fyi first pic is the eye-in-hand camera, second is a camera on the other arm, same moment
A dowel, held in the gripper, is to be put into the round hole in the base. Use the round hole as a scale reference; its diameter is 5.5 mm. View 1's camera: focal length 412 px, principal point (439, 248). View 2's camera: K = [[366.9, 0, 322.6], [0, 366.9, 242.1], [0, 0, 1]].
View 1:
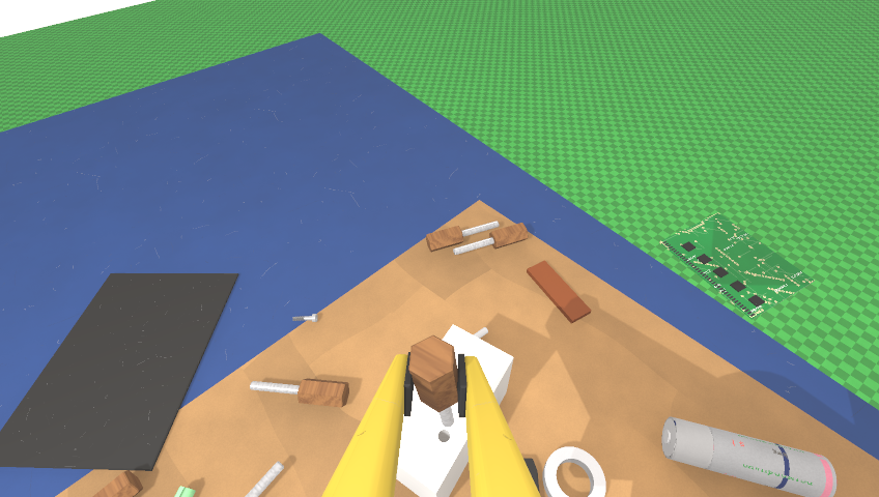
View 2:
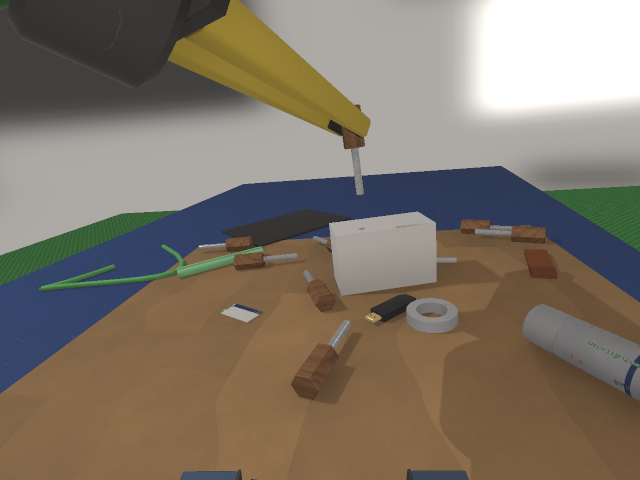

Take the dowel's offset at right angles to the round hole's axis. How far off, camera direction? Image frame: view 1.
2.0 mm too close to the camera.
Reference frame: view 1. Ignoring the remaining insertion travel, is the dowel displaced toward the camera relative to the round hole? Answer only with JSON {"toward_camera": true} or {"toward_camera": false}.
{"toward_camera": true}
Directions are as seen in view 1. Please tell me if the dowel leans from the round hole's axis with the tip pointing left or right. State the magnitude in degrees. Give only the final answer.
4 deg right
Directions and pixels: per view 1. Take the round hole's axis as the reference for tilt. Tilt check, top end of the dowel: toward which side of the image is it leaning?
Left
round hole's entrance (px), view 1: (444, 436)
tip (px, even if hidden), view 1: (448, 421)
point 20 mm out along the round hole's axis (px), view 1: (442, 421)
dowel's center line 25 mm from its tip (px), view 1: (442, 398)
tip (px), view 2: (360, 194)
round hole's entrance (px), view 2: (362, 228)
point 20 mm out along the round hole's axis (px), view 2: (360, 201)
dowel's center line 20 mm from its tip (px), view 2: (356, 165)
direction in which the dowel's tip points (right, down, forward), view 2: [0.15, 0.95, 0.27]
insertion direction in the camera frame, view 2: [0.10, 0.95, 0.31]
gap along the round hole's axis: 25.9 mm
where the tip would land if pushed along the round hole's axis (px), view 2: (362, 229)
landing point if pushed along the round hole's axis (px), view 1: (449, 440)
